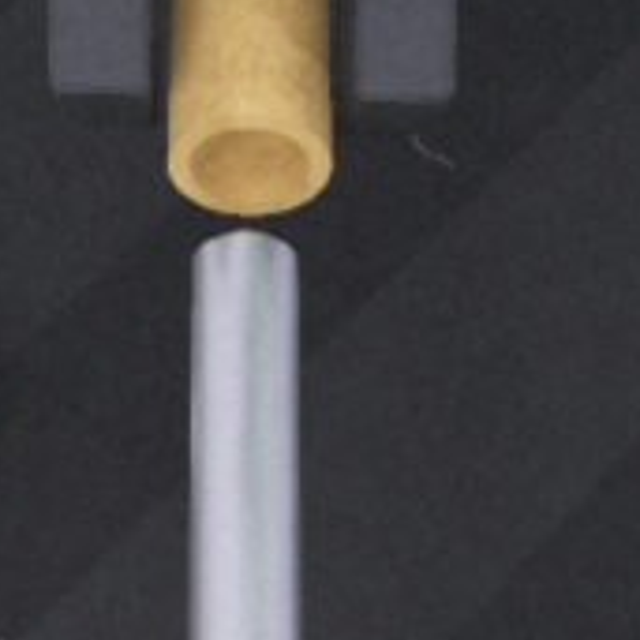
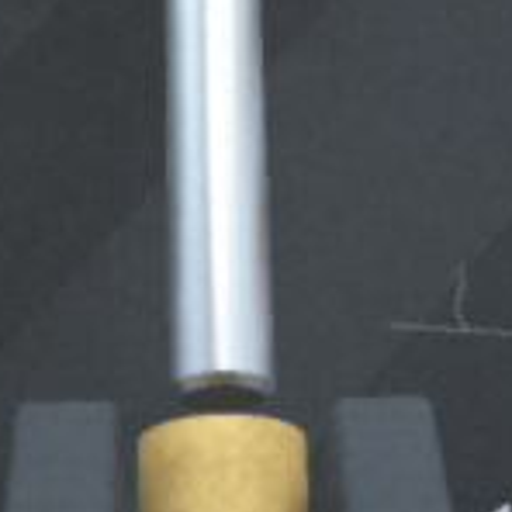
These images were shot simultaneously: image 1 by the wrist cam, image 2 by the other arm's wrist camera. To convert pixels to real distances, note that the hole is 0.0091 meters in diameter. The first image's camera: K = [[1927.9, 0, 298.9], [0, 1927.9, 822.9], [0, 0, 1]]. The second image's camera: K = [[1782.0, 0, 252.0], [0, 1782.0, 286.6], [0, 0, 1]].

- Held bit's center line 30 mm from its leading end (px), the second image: (214, 56)
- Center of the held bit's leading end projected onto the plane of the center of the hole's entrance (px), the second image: (224, 459)
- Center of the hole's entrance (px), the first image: (249, 166)
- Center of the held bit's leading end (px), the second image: (222, 399)
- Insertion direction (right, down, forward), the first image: [-0.01, -0.96, 0.29]
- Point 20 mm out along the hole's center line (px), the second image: (216, 195)
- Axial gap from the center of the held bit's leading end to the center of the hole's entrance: 4.8 mm
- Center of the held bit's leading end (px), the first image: (245, 255)
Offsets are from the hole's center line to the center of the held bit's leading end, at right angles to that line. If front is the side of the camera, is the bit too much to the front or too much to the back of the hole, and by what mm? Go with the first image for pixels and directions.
Too much to the back, 4.2 mm.
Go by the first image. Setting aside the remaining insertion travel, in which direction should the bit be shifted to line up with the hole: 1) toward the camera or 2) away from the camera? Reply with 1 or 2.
1
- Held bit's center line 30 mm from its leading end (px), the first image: (245, 620)
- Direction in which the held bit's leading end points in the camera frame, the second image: [0.03, 0.92, -0.39]
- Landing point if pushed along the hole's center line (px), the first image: (245, 200)
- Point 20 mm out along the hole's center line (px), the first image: (249, 406)
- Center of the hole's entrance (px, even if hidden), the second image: (222, 442)
